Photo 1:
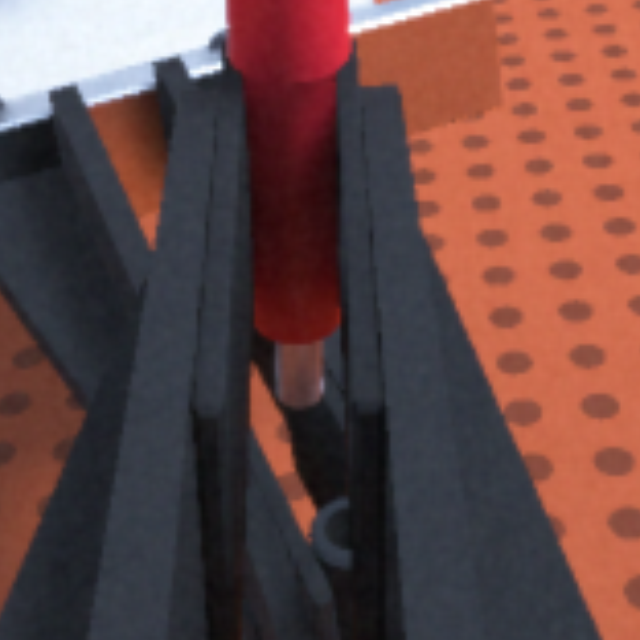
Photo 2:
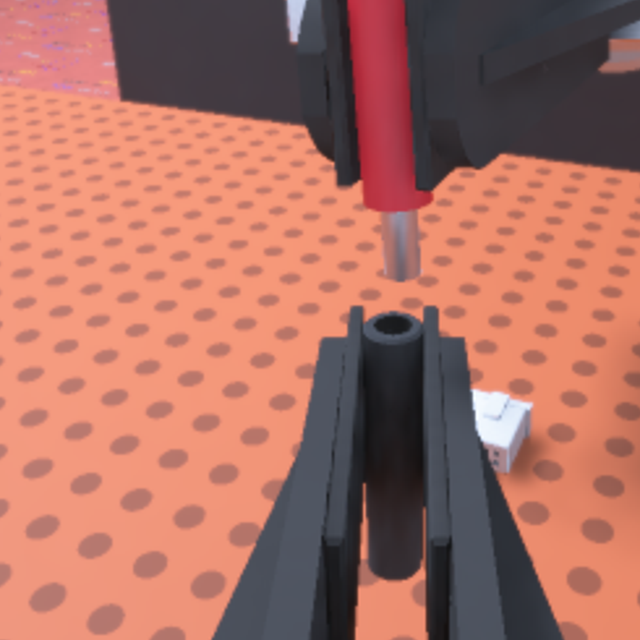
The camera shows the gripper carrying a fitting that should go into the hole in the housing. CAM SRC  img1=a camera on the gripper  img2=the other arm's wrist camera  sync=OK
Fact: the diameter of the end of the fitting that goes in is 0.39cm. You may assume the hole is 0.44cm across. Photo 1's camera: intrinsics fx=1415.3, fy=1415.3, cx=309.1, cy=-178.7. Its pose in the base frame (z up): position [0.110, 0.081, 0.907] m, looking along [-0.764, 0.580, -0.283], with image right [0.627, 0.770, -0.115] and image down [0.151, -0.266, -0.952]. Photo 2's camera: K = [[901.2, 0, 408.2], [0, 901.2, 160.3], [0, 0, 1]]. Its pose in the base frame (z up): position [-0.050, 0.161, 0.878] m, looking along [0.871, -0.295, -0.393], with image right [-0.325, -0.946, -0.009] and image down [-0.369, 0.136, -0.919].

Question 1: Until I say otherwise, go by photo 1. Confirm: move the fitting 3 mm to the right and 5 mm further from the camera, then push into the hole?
Not yet. That move goes the wrong way. Tilt the fitting's rear end 5 deg to the left and 3 deg further from the camera, pivoting on its tip. Move the fitting 3 mm to the right and 5 mm nearer to the camera. Then guide it straight in.
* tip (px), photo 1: (299, 391)
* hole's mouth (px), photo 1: (351, 527)
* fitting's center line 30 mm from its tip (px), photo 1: (290, 79)
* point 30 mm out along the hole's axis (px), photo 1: (312, 214)
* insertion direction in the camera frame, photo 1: [0.11, 0.94, 0.33]
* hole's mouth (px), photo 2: (393, 324)
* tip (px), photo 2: (403, 274)
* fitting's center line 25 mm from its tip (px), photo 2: (387, 35)
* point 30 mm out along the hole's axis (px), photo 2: (391, 68)
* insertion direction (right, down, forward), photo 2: [0.00, 0.94, 0.34]
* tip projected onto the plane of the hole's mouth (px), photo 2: (403, 353)
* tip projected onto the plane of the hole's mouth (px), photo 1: (311, 481)
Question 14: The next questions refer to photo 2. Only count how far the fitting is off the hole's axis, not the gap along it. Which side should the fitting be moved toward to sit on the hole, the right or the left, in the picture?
left
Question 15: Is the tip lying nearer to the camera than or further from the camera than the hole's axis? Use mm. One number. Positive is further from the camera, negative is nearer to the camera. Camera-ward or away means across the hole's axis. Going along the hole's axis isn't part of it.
-6
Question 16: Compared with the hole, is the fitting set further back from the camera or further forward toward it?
Further forward
